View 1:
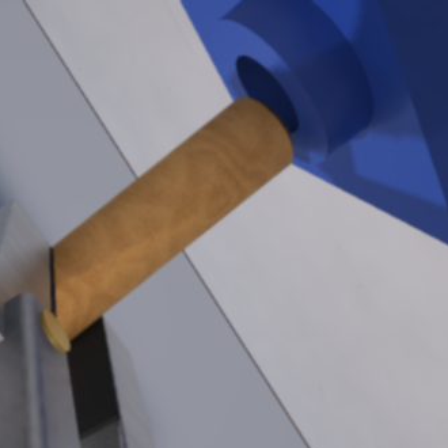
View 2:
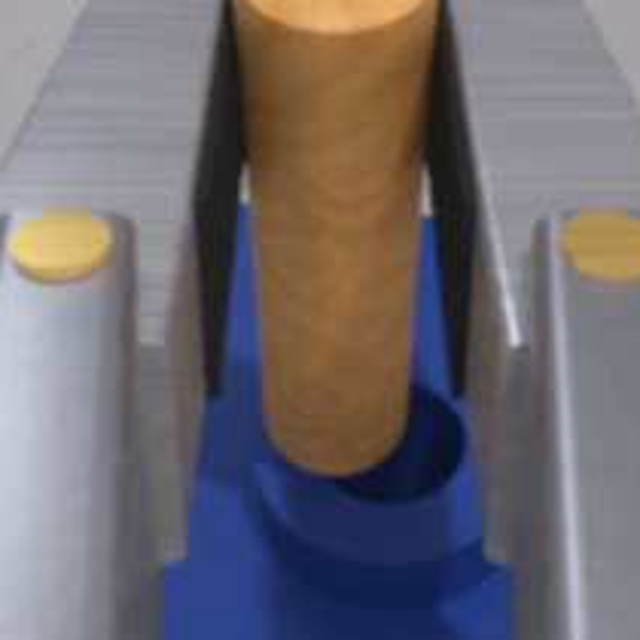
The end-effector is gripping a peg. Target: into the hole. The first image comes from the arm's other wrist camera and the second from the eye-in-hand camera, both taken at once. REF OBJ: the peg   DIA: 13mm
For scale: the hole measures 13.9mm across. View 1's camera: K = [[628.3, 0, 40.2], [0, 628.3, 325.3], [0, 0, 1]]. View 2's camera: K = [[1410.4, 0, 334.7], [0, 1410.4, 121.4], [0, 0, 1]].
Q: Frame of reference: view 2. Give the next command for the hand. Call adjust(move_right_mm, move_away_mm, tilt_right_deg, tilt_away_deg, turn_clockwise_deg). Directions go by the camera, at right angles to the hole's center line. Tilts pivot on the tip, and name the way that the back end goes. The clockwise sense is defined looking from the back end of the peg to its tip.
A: adjust(4.9, -1.8, -3, 8, 0)
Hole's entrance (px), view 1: (266, 95)
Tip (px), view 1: (266, 129)
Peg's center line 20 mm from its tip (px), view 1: (164, 211)
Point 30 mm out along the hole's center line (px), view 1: (105, 225)
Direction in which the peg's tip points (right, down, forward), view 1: [0.78, -0.62, -0.01]
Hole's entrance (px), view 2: (390, 440)
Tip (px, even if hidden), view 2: (335, 415)
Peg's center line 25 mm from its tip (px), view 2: (335, 253)
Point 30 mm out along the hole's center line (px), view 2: (376, 204)
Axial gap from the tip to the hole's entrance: 1.9 mm
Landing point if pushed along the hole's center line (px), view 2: (336, 428)
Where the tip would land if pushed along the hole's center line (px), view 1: (277, 121)
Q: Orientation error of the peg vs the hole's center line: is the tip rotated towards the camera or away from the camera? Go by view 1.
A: Away
